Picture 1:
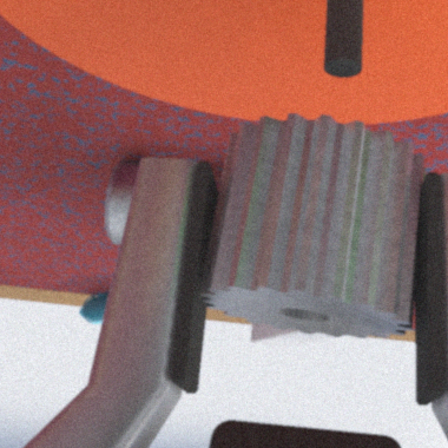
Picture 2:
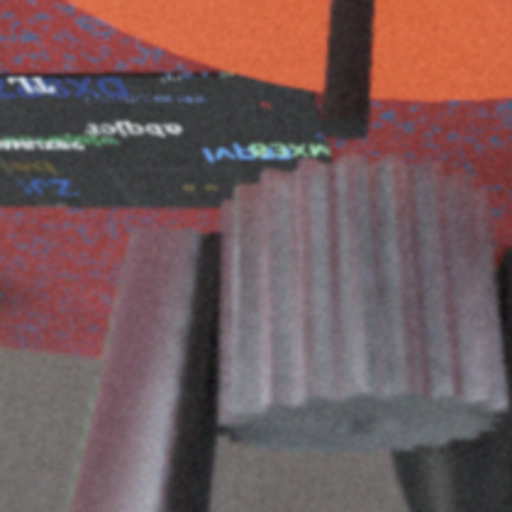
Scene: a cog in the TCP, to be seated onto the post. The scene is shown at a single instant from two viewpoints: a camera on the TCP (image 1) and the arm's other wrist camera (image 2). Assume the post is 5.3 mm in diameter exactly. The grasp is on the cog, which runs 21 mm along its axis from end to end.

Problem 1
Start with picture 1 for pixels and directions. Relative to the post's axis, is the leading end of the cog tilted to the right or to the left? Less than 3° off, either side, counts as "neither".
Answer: right

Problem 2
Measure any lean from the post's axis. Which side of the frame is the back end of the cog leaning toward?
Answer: Left

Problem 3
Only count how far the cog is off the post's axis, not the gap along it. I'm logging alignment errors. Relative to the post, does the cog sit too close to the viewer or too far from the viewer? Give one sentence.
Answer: It sits too far from the viewer.

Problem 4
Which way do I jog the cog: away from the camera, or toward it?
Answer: toward

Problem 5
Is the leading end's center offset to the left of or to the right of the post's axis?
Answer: left

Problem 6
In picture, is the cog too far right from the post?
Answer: No

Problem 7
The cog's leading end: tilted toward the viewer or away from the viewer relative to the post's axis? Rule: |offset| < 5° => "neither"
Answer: neither

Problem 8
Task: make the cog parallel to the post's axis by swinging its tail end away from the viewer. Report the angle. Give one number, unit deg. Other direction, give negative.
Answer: 0
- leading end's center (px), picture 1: (326, 157)
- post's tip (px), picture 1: (342, 68)
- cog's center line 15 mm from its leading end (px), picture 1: (311, 266)
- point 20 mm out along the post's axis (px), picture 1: (337, 208)
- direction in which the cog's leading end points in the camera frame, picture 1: [0.14, -0.89, 0.43]
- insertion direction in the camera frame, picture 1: [0.05, -0.90, 0.44]
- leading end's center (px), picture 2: (354, 212)
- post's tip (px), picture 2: (344, 129)
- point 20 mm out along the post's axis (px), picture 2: (334, 306)
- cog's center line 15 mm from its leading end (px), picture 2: (361, 360)
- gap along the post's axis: 11.5 mm
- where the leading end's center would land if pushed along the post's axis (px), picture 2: (360, 112)
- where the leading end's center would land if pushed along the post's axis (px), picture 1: (330, 81)
